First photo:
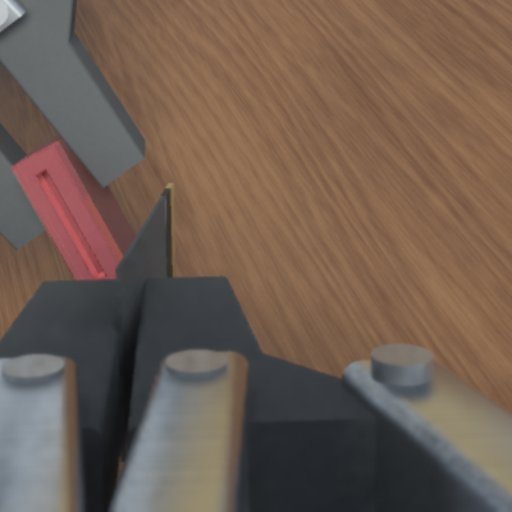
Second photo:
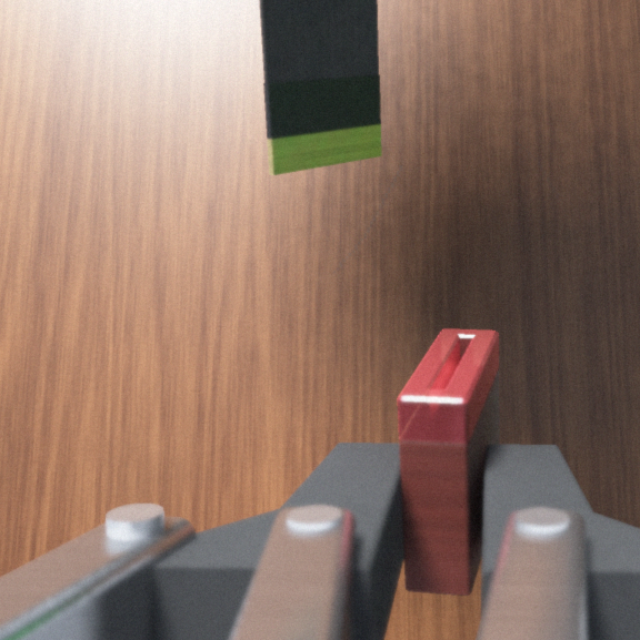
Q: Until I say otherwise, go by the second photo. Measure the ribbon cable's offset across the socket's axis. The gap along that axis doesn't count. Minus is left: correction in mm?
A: 13.6 mm
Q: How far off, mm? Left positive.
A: 13.6 mm
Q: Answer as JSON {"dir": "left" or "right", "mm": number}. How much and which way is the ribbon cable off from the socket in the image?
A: {"dir": "left", "mm": 13.6}
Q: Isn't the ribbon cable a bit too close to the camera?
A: No
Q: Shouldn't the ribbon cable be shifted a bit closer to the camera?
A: Yes
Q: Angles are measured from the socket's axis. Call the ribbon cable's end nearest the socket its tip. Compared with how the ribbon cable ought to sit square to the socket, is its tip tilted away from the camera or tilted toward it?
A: Away from the camera
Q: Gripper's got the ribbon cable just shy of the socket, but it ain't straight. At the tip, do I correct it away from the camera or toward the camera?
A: Toward
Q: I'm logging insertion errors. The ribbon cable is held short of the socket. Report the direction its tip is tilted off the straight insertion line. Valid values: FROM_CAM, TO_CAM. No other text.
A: FROM_CAM
